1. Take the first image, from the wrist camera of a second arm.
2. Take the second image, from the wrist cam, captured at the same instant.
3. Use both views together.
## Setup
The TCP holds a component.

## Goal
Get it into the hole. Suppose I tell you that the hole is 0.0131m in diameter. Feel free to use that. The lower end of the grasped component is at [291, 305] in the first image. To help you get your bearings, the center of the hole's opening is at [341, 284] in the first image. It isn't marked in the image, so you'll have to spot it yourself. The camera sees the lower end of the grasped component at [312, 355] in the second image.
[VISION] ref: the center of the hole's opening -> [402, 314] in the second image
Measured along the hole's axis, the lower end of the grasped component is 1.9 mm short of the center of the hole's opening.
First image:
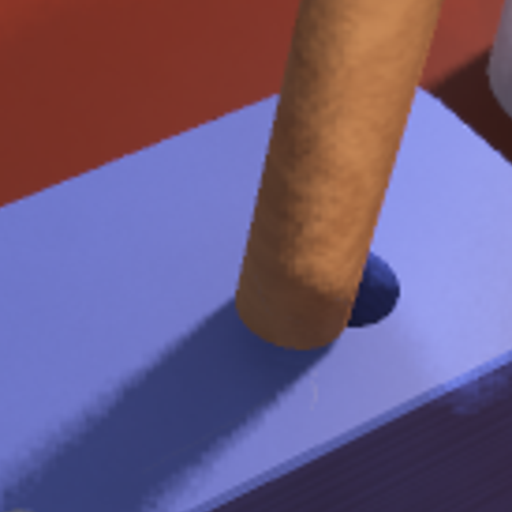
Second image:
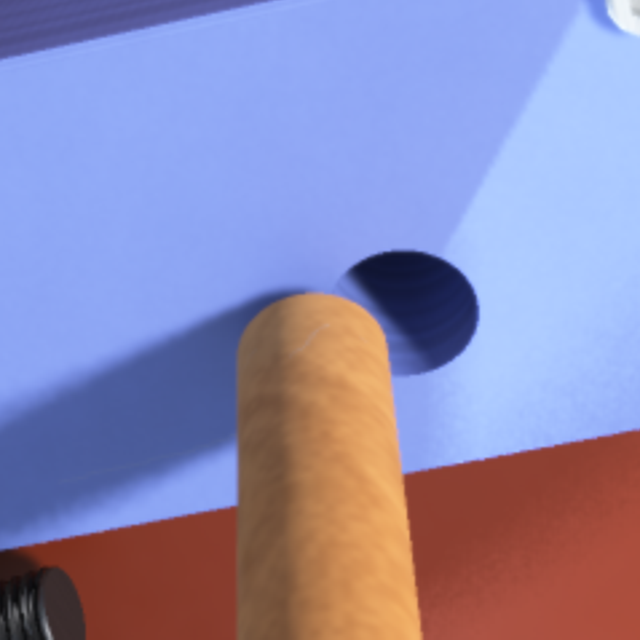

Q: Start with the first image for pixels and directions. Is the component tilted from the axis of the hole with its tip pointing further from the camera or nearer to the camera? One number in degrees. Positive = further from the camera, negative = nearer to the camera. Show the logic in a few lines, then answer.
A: If it were straight, the component would be seen about 41° from end-on
It's seen about 43° from end-on
Its rear end leans 43 - 41 = 2° further from the camera, so its tip points nearer to the camera
Answer: -2
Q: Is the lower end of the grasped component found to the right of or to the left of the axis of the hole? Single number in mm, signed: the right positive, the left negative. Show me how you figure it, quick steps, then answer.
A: Tip at [291, 305], hole at [341, 284]
Gap along the axis ≈ 1.9 mm
Pushed straight in, it lands at [289, 316]
Its miss has a component of 45.4 px to the left
Scale that way ≈ 8.92 px/mm
Offset = 45.4 / 8.92 = 5.1 mm
Answer: -5.1
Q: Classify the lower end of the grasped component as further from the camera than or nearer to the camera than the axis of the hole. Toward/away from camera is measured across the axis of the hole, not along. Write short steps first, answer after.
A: The first image: tip at [291, 305], hole at [341, 284]
The second image: tip at [312, 355], hole at [402, 314]
Let g be the gap along the axis, d the offset away from the first image's camera, and s the offset to the right in the first image
s ≈ -5.1 mm
In the first image it looks -3.6 mm out along the axis: 0.68 g + 0.74 d + 0.01 s = -3.6
In the second image it looks 3.3 mm out along the axis: 0.59 g - 0.68 d + 0.44 s = 3.3
Solving: g = 1.9 mm, d = -6.5 mm
Answer: Nearer
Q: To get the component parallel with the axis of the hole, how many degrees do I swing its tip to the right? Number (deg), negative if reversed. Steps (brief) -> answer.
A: Tip at [291, 305]
30 mm back along its center line: [342, 106]
If it were straight, that would be at [325, 109]
The difference has a component of 16.8 px to the right
At about 10.2 px/mm, that's 16.8 / 10.2 = 1.6 mm
Its rear end leans asin(1.6 / 30) = 3° that way, so its tip points to the left
Answer: 3
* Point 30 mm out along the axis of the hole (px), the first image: [381, 90]
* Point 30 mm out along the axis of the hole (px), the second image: [410, 565]
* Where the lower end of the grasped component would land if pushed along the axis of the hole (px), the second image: [313, 341]
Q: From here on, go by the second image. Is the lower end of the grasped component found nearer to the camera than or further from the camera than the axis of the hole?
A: Further
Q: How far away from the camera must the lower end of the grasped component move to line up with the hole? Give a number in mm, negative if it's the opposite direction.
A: -3.0
